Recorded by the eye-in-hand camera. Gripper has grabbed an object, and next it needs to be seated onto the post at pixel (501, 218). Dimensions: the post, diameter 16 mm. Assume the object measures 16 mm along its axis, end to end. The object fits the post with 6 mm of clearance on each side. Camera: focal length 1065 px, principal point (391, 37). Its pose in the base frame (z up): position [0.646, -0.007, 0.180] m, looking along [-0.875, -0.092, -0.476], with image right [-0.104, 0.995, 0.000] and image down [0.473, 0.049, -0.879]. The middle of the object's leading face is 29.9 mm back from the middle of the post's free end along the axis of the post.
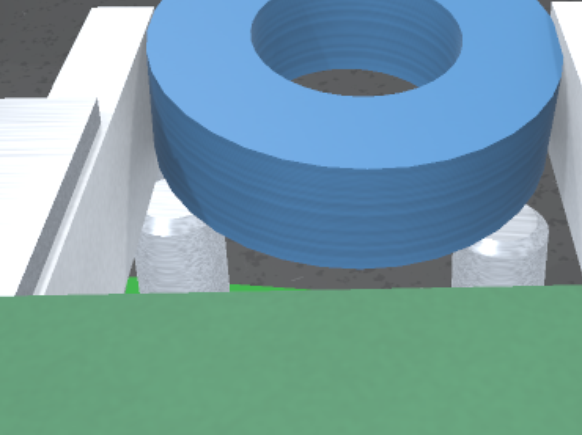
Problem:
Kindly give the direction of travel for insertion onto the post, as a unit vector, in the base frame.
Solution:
[0.00, 0.00, -1.00]
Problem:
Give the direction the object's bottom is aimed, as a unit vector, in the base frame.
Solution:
[-0.09, -0.07, -0.99]
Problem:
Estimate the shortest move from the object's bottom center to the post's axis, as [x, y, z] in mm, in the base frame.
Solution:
[-19.9, 22.1, 0.0]
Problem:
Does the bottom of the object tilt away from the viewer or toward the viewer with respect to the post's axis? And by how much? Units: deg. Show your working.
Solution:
Bottom at (352, 127)
10 mm back along its center line: (355, 69)
If it were straight, that would be at (350, 65)
The difference has a component of 3.5 px toward the viewer
At about 3.73 px/mm, that's 3.5 / 3.73 = 0.9 mm
Its tail end leans asin(0.9 / 10) = 5° that way, so its bottom points away from the viewer
Final answer: Away, 5°
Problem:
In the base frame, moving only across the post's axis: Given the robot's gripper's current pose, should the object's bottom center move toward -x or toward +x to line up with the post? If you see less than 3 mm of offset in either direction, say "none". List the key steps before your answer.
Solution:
Move to the right ≈ 23.2 mm, along [-0.06, 1.00, 0.00]
Move away from the viewer ≈ 18.6 mm, along [-1.00, -0.06, 0.00]
x: 23.2 × -0.06 + 18.6 × -1.0 = -20.0 mm
Final answer: -x
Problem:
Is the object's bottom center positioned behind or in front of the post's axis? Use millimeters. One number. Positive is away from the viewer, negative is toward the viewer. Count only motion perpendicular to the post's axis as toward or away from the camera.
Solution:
-18.6
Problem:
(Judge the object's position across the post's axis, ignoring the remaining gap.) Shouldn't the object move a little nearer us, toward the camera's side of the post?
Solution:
No
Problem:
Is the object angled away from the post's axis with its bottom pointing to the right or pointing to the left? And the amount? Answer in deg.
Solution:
Left, 4°
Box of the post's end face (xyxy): [466, 196, 537, 241]
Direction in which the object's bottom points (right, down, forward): [-0.06, 0.83, 0.56]
